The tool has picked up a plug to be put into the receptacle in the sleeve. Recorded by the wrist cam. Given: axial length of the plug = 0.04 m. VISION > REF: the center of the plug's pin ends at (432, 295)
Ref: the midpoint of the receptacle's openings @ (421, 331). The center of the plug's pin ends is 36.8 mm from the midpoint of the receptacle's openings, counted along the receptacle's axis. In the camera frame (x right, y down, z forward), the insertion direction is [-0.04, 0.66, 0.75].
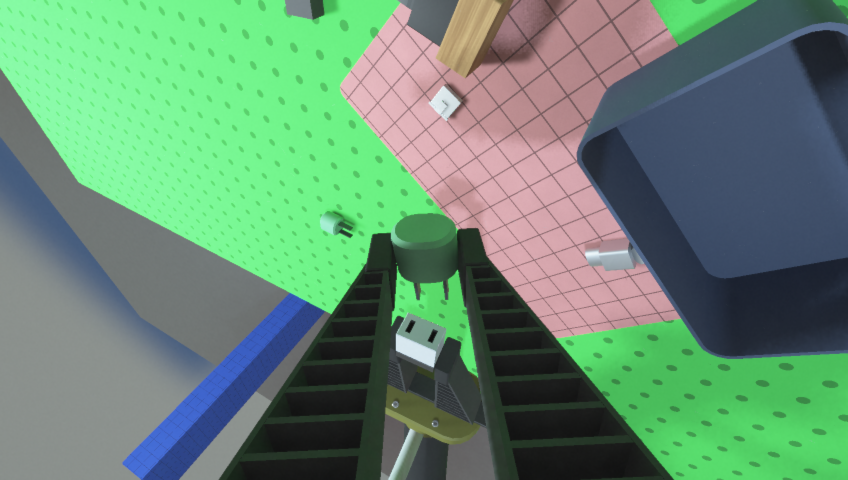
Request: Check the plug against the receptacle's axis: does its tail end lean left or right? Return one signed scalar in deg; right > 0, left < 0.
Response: -10
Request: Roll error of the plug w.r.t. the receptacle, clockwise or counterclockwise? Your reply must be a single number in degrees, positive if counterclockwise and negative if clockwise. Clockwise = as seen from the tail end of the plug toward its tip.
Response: 20
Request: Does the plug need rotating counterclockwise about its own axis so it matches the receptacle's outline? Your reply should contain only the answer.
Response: no
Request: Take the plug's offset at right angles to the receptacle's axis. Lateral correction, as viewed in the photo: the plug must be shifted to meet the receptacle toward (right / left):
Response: Left
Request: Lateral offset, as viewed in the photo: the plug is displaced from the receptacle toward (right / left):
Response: Right
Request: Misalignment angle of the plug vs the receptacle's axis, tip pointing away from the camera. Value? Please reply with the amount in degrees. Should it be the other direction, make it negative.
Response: -7
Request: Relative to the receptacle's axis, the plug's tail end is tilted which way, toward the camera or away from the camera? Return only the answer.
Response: away
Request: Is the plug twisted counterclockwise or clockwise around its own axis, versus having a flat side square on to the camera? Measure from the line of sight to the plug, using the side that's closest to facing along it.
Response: clockwise
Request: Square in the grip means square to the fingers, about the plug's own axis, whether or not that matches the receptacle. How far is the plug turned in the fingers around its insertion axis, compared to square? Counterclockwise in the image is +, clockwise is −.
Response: -6°
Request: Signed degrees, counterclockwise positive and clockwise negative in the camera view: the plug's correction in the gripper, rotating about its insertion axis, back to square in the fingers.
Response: 6°
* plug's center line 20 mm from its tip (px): (428, 263)
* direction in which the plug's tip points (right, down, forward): [0.11, 0.75, 0.65]
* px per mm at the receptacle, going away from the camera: 1.7
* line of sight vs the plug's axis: 41°
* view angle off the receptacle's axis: 28°
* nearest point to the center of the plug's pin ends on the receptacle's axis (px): (424, 291)
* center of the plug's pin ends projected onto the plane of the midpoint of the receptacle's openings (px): (428, 334)
